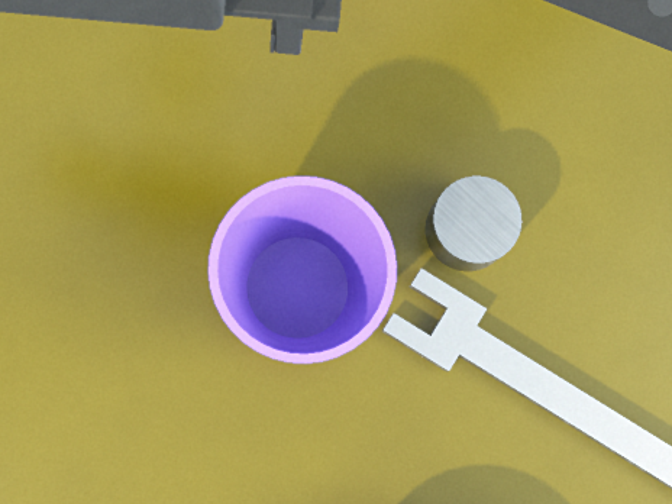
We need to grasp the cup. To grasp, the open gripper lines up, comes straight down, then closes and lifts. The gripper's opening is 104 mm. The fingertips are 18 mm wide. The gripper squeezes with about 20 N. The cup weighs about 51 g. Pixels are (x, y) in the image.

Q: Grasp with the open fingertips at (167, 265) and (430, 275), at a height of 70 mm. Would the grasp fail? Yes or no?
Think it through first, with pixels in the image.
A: Way in: clear.
The fingers overlap it by 5 mm from their tips.
Width at the pads: 72 mm
Once gripped, the pads press on it head-on.
Weight: about 51 g
Center of mass: (299, 279), 3 mm horizontally from the middle of where it's gripped
The pads can hold that.
Answer: No
